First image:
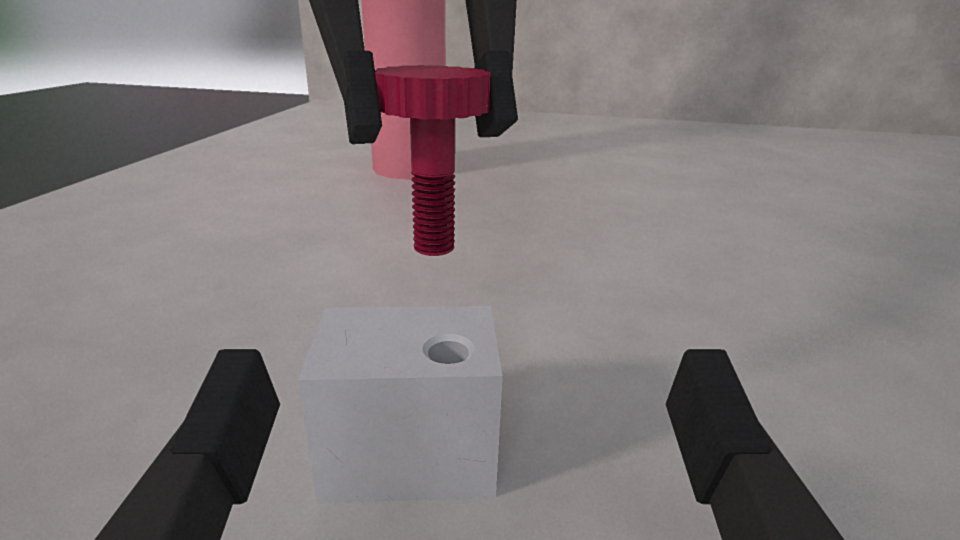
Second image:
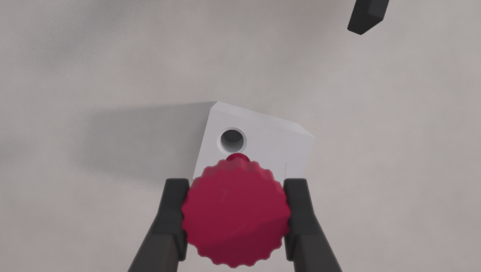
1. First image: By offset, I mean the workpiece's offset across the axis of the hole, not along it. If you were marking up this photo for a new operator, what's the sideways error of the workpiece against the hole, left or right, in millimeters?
Left, 4 mm
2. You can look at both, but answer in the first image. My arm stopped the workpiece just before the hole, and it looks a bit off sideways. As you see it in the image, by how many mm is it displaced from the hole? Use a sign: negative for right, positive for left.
+4 mm
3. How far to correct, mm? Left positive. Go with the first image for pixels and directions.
-4 mm
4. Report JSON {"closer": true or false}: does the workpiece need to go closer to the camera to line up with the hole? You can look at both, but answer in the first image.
{"closer": true}
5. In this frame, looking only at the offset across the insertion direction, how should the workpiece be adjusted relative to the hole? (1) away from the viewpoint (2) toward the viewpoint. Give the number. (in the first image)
2
